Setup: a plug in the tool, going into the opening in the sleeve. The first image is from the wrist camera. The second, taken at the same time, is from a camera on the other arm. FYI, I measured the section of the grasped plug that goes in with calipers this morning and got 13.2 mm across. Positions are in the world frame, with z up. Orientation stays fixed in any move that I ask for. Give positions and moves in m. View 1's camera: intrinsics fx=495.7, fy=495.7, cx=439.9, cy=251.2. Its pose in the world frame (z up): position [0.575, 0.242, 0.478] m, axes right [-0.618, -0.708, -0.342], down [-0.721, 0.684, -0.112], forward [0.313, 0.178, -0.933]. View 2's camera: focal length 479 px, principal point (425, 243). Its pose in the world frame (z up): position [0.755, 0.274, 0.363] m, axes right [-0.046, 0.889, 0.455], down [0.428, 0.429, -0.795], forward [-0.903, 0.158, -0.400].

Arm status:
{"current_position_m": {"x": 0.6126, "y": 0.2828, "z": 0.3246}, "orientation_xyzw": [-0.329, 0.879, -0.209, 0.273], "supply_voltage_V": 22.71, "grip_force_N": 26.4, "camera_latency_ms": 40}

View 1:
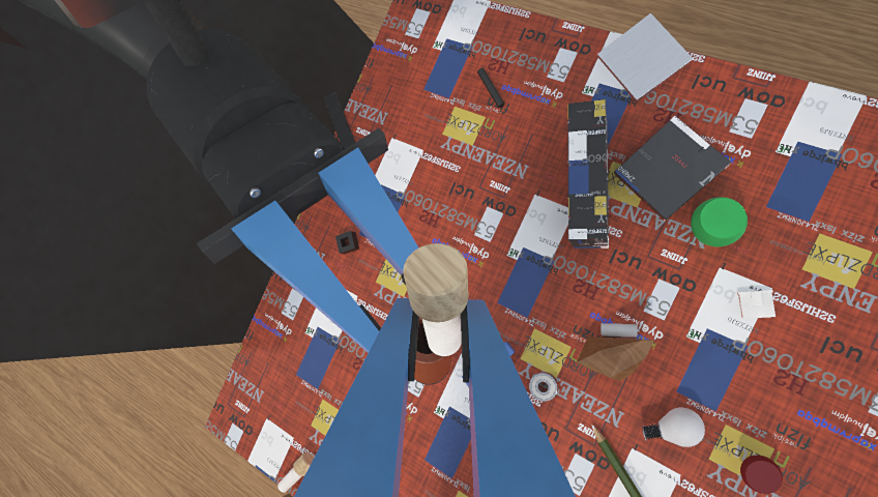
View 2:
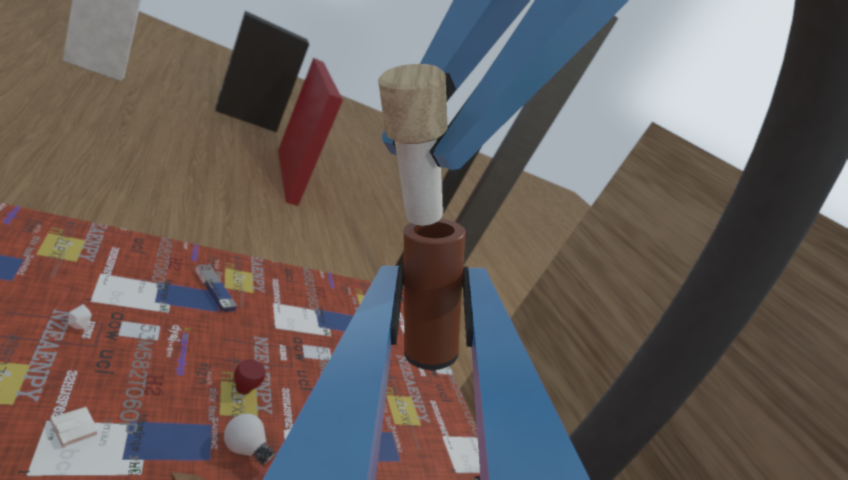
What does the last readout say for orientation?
[-0.329, 0.879, -0.209, 0.273]
